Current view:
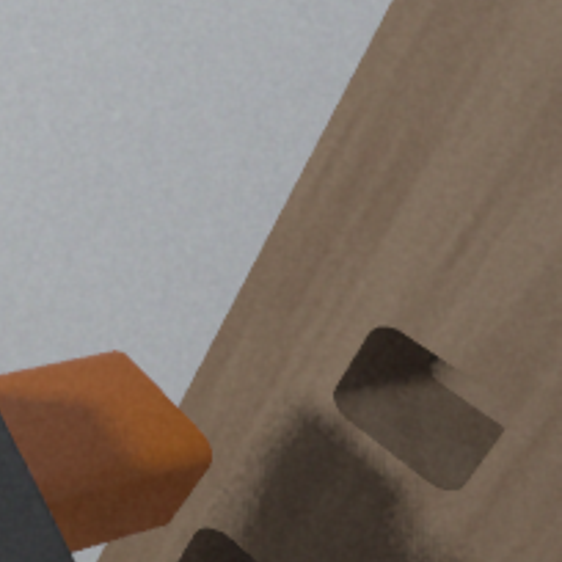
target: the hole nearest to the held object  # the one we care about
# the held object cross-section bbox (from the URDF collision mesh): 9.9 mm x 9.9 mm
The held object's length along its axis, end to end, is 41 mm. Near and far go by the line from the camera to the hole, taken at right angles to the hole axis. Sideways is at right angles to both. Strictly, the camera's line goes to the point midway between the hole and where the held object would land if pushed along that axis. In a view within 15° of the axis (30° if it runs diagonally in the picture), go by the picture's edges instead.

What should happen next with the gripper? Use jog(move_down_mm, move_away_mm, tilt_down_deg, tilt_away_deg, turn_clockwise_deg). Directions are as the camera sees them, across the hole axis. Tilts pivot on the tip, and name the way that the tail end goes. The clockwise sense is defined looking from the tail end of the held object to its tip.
jog(4.4, -1.3, 3, -2, -4)
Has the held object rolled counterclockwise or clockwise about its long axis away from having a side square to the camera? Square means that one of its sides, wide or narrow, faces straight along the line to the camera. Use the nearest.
Counterclockwise
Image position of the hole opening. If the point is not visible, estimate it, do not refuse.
[414, 406]
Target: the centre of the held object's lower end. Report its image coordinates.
[137, 435]
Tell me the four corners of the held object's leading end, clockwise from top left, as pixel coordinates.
[114, 341], [220, 451], [160, 535], [66, 422]
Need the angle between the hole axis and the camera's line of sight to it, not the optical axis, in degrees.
33 degrees
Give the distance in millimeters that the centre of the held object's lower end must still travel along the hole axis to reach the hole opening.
29.3 mm
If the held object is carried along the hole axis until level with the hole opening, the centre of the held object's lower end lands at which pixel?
[364, 360]
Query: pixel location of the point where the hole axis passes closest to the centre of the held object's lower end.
[184, 492]
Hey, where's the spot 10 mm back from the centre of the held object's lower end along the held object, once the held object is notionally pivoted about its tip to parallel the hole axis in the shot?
[42, 467]
